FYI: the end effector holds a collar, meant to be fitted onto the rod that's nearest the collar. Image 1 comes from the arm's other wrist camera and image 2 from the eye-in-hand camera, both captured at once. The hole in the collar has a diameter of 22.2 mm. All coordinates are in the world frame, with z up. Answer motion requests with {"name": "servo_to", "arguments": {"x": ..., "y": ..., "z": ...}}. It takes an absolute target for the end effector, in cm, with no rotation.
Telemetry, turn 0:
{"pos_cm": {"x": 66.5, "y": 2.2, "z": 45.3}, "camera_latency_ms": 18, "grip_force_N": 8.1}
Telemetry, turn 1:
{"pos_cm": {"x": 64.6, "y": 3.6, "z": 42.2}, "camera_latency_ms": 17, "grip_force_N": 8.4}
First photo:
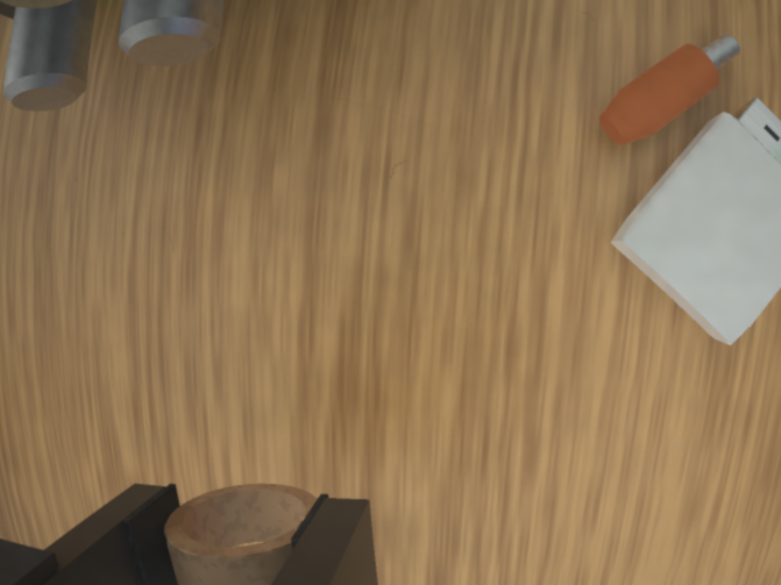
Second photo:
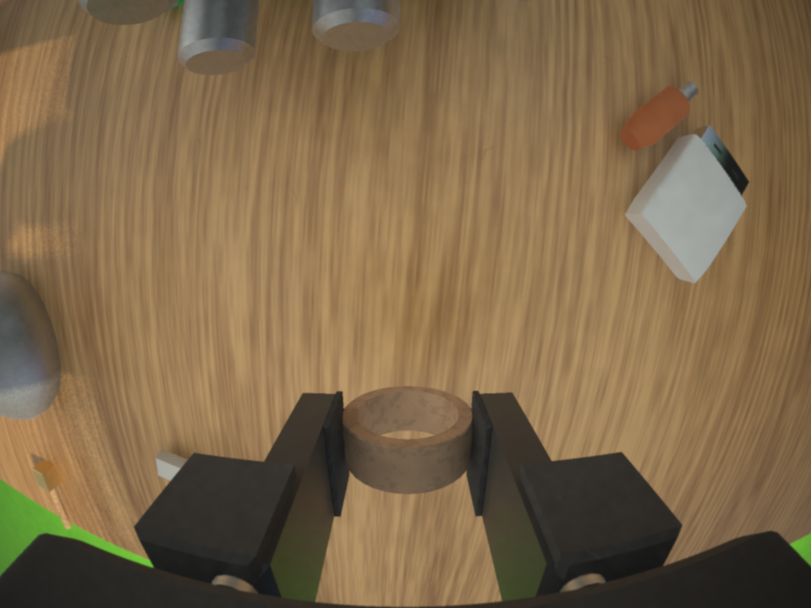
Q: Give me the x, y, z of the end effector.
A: {"x": 64.6, "y": 3.6, "z": 42.2}
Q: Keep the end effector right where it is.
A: {"name": "servo_to", "arguments": {"x": 64.6, "y": 3.6, "z": 42.2}}
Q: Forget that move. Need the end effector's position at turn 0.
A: {"x": 66.5, "y": 2.2, "z": 45.3}
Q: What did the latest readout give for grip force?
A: 8.4 N
